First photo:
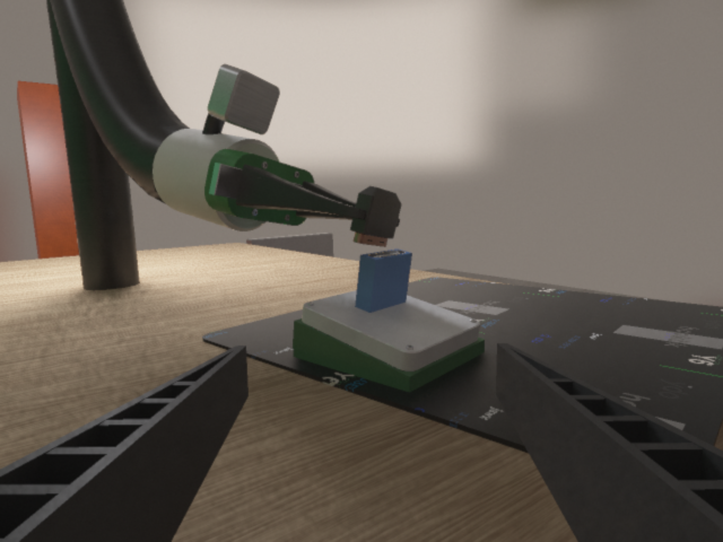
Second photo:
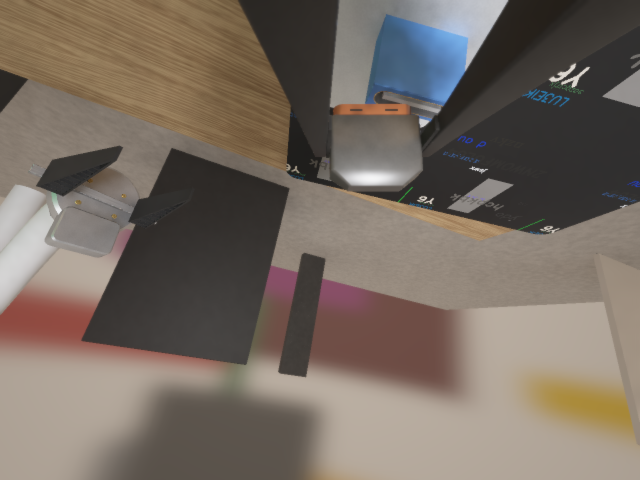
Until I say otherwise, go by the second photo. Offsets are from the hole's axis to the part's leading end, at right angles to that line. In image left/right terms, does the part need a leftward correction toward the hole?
No
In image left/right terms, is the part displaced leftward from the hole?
Yes
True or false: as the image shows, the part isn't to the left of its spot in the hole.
False
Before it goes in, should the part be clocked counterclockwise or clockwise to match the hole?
clockwise
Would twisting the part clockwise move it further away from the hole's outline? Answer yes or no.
No
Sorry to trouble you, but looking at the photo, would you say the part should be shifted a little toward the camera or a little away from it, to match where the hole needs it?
away
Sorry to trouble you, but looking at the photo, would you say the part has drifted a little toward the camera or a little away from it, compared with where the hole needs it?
toward
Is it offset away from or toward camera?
Toward
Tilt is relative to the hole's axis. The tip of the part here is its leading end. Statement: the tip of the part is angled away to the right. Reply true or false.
false
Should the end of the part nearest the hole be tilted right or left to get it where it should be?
right
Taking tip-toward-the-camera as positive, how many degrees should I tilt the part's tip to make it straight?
-3.6 degrees
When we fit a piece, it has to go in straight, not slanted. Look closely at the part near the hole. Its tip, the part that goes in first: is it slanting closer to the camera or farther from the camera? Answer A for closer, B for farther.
A
